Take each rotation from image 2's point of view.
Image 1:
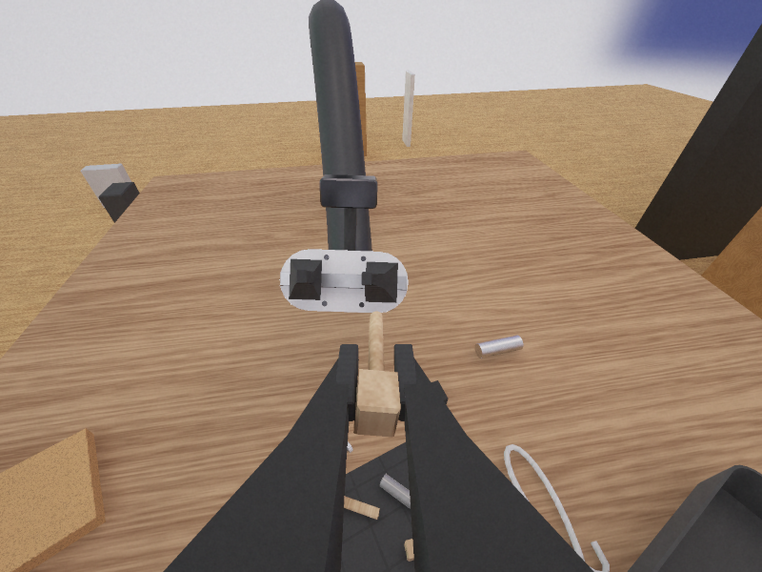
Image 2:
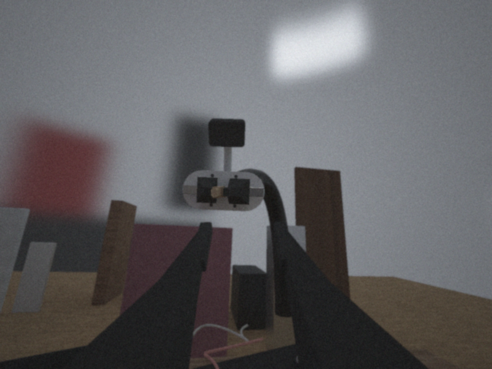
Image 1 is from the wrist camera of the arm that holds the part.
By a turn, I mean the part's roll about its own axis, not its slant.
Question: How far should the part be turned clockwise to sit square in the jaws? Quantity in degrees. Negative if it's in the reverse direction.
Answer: 7.1
